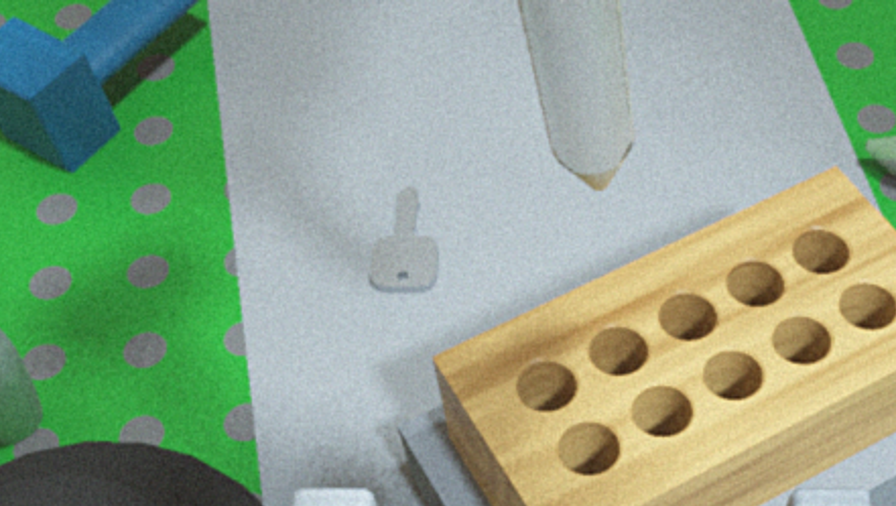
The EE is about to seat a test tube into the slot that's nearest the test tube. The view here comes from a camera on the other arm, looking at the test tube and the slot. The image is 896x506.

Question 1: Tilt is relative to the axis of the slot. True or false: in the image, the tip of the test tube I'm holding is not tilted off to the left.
True

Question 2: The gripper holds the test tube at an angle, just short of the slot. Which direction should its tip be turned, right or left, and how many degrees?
Left, 6 degrees

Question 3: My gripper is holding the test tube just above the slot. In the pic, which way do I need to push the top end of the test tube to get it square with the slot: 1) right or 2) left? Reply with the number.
1

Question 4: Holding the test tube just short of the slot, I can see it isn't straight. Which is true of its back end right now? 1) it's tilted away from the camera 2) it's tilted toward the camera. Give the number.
2

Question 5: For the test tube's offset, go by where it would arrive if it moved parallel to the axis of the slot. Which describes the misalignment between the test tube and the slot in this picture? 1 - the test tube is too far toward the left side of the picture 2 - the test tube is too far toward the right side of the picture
2

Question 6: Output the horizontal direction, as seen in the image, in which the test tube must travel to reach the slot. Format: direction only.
left

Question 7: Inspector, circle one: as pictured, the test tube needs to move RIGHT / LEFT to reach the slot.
Left
